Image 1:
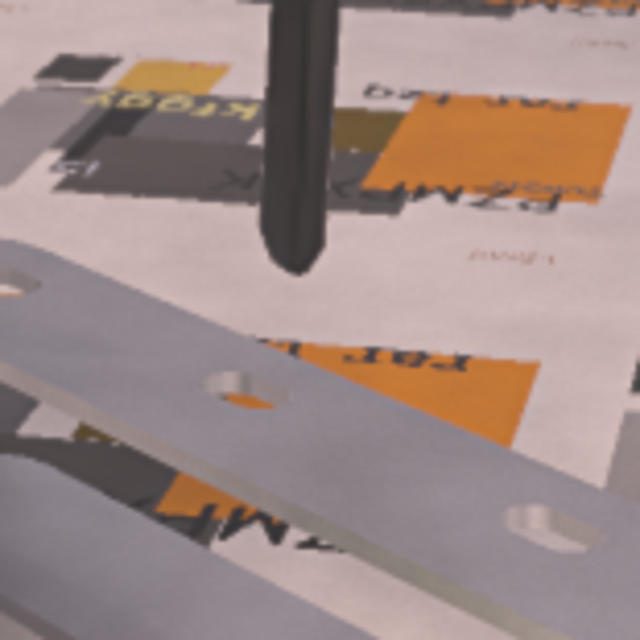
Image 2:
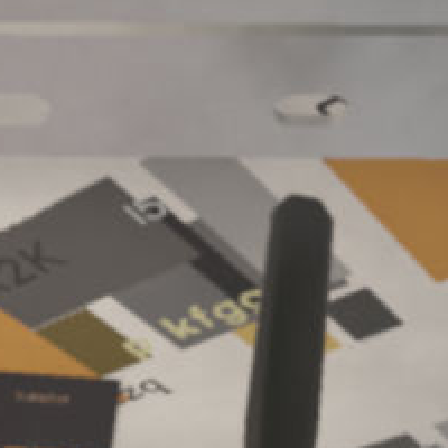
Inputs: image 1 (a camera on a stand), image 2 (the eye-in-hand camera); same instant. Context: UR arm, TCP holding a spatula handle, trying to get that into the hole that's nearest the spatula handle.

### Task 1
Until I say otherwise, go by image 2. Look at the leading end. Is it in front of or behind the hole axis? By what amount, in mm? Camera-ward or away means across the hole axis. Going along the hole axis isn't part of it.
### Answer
Behind, 5.7 mm

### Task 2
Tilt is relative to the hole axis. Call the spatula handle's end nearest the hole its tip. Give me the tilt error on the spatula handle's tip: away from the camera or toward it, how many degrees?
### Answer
Away from the camera, 3°

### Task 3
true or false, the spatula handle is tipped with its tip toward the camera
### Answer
false

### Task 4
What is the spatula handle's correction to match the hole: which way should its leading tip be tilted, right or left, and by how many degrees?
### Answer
Left, 7 degrees

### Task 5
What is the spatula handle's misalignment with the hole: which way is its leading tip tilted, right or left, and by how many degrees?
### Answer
Right, 7 degrees

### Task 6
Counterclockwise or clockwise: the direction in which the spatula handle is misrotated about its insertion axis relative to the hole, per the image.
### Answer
clockwise

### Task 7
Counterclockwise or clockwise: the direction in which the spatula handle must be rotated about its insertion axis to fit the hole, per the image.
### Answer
counterclockwise

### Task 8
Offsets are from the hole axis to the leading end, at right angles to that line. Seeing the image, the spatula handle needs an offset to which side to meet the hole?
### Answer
The right

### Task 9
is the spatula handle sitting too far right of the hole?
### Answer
no
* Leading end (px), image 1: [289, 264]
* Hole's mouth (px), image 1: [246, 390]
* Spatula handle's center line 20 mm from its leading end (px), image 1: [298, 119]
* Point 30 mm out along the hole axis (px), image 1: [244, 166]
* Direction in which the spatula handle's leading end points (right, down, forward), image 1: [-0.07, 0.89, 0.45]
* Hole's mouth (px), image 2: [311, 111]
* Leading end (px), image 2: [304, 201]
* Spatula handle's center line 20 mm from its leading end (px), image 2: [295, 292]
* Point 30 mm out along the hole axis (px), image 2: [321, 243]
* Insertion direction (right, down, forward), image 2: [0.01, -0.77, 0.64]
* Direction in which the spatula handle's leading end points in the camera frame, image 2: [0.14, -0.74, 0.66]
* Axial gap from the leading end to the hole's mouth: 16.1 mm
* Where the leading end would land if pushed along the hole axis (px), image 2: [299, 134]
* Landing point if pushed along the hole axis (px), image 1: [290, 382]
